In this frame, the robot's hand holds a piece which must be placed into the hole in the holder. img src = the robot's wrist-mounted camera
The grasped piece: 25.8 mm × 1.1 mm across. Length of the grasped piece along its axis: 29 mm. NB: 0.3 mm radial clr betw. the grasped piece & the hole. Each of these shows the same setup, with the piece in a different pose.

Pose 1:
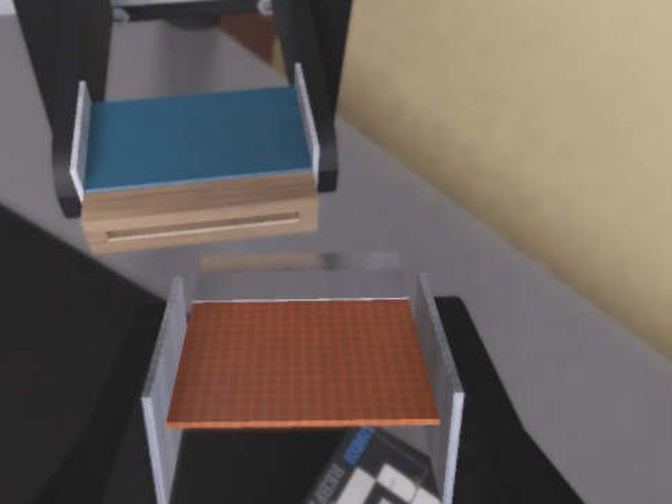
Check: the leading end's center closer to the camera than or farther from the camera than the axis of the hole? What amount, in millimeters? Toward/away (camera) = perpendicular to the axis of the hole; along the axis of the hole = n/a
Closer, 0.2 mm
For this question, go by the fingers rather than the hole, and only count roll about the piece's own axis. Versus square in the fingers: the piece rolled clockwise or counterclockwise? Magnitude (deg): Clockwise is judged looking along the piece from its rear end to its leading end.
0°
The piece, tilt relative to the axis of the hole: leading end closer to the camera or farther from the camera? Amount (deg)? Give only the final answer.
Farther, 24°
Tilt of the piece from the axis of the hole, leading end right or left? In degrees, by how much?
Right, 7°
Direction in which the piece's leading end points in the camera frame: [0.00, -0.42, 0.91]

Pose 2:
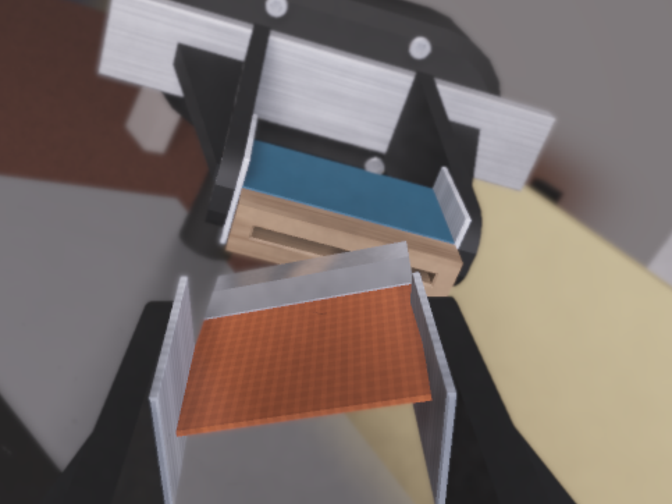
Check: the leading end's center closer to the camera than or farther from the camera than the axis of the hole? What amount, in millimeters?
Closer, 1.5 mm
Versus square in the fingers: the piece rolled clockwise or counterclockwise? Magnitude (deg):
Counterclockwise, 13°
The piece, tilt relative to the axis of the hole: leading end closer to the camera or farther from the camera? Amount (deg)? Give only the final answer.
Farther, 3°
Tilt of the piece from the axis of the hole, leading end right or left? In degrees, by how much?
Right, 4°
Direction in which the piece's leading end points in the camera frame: [0.09, -0.37, 0.92]

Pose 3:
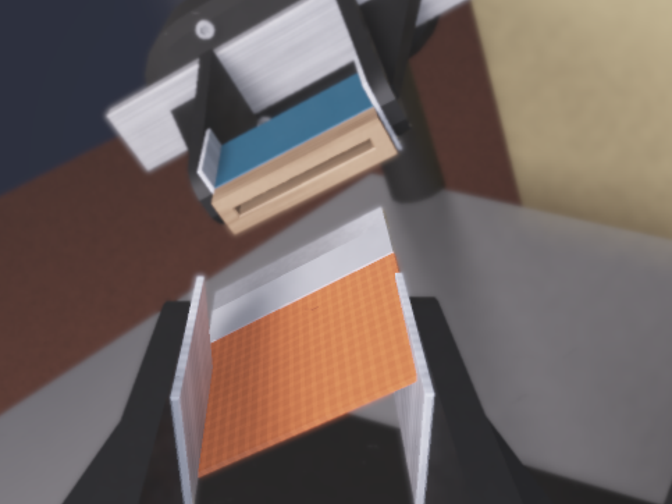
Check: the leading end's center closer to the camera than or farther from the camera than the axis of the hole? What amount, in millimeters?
Closer, 3.3 mm
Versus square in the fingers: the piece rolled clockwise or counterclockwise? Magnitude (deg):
Counterclockwise, 30°
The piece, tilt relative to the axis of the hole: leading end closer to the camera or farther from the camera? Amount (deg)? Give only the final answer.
0°
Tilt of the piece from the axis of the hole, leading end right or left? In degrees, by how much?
Right, 1°
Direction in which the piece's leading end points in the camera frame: [-0.01, -0.46, 0.89]
